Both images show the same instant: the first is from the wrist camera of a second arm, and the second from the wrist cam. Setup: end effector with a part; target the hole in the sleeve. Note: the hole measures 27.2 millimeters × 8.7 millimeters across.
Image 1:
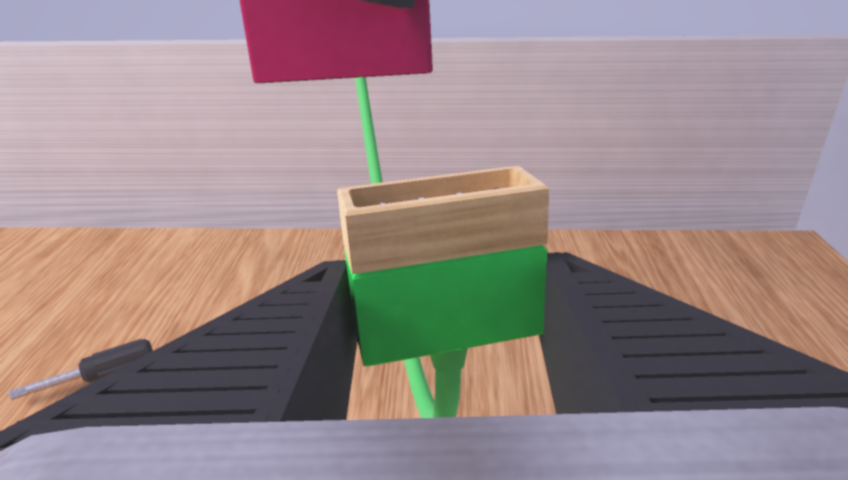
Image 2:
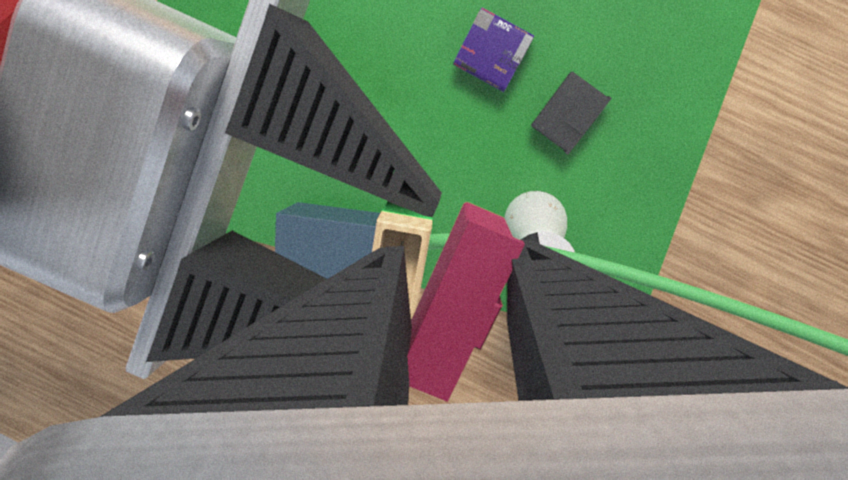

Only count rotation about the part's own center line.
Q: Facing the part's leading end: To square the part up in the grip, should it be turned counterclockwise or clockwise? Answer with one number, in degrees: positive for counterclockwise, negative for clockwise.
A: -26.6

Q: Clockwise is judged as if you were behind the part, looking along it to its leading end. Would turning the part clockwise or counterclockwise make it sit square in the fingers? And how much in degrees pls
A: counterclockwise, 26.6°
